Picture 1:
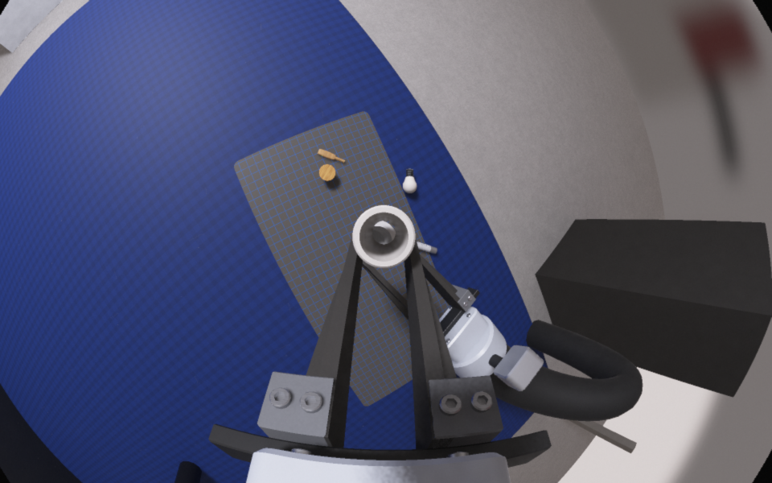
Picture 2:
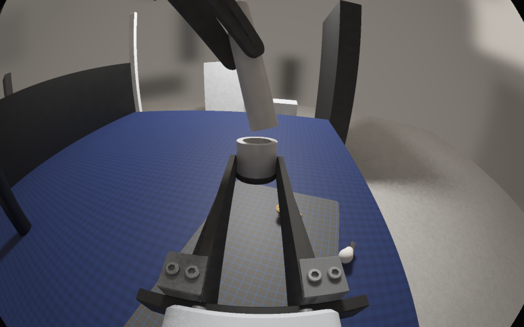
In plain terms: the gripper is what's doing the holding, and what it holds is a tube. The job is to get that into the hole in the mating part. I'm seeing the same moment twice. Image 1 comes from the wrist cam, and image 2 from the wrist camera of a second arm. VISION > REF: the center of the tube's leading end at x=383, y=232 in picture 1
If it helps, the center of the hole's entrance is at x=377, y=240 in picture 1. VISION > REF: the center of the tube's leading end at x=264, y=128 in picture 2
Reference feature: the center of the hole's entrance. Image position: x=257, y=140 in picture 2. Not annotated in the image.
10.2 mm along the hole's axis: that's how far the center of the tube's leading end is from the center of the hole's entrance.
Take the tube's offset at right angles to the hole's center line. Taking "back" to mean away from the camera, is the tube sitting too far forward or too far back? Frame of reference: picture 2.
too far back

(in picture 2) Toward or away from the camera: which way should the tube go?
Toward the camera

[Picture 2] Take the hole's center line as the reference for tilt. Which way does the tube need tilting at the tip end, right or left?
Left

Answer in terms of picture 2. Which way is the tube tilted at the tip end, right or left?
Right

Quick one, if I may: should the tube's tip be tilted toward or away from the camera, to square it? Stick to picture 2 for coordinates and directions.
Away
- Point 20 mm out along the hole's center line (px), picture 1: x=383, y=238
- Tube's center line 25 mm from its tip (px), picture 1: x=383, y=233
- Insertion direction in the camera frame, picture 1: [-0.22, 0.08, 0.97]
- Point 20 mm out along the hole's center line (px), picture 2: x=257, y=116
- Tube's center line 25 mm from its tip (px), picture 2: x=258, y=99
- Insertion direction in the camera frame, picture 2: [-0.03, 0.95, 0.32]
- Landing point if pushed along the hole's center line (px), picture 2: x=264, y=140
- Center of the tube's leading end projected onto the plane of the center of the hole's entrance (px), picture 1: x=381, y=233
